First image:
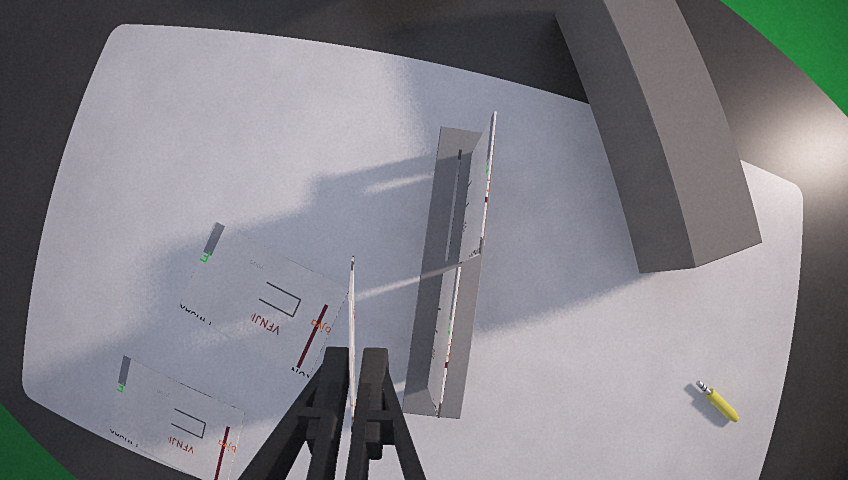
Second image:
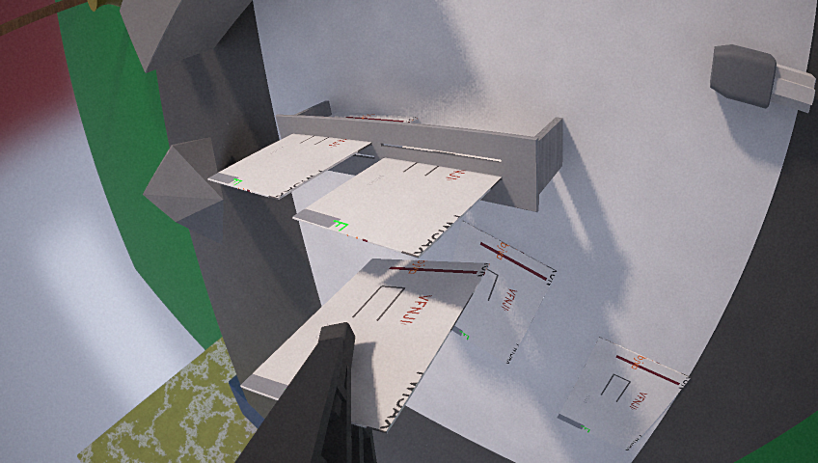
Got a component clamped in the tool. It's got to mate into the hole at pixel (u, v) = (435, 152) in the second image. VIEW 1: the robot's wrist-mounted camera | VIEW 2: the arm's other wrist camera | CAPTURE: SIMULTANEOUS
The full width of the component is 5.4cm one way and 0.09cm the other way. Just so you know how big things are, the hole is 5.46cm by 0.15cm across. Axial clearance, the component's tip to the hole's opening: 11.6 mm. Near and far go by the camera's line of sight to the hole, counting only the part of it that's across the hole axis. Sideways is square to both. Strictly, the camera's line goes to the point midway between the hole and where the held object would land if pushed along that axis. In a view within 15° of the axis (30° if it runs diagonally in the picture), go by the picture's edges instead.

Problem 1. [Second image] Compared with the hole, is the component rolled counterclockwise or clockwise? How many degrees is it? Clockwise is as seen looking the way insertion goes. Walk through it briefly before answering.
Across its tip, its midline runs from (375, 259) to (486, 263)
Matched to the hole, that would run from (374, 252) to (487, 271)
So it's rolled about 8° counterclockwise
Final answer: 8° counterclockwise
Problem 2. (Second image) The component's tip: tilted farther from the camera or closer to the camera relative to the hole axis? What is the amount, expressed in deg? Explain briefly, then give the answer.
Tip at (427, 261)
50 mm back along its center line: (367, 334)
If it were straight, that would be at (347, 338)
The difference has a component of 14.5 px closer to the camera
At about 1.3 px/mm, that's 14.5 / 1.3 = 11.2 mm
Its tail end leans asin(11.2 / 50) = 13° that way, so its tip points farther from the camera
Final answer: 13° farther
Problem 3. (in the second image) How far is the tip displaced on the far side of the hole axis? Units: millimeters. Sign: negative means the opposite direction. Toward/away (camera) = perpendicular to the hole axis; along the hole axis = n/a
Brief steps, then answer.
Tip at (427, 261), hole at (435, 152)
Gap along the axis ≈ 11.6 mm
Pushed straight in, it lands at (442, 246)
Its miss has a component of 56.1 px farther from the camera
Scale that way ≈ 1.76 px/mm
Offset = 56.1 / 1.76 = 31.9 mm
Final answer: +31.9
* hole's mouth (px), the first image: (450, 332)
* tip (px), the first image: (353, 315)
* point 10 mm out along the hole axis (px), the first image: (453, 334)
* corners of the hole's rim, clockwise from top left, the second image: (382, 143), (498, 159), (499, 163), (382, 146)
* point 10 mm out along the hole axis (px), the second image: (420, 162)
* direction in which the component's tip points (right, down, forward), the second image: [0.43, -0.43, 0.79]
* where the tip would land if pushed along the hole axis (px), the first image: (355, 314)
